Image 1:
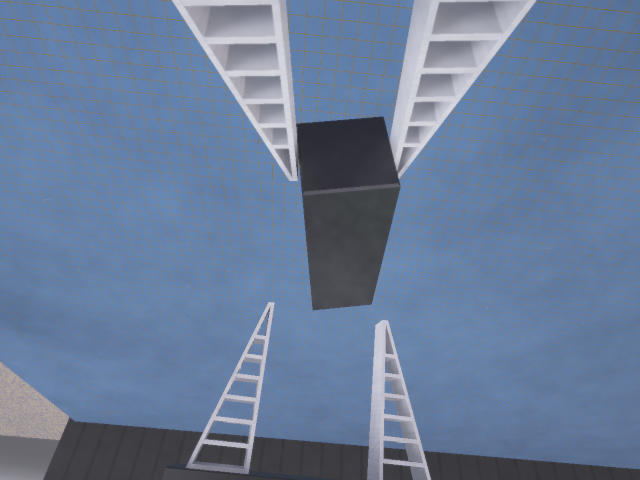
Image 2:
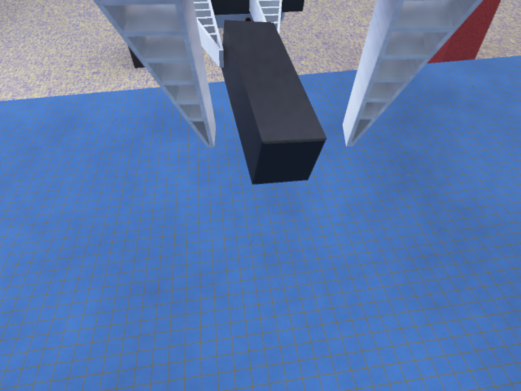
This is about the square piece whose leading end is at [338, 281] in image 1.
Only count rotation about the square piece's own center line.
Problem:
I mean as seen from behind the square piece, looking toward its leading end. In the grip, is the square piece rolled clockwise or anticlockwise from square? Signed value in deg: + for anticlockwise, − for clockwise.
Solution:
5
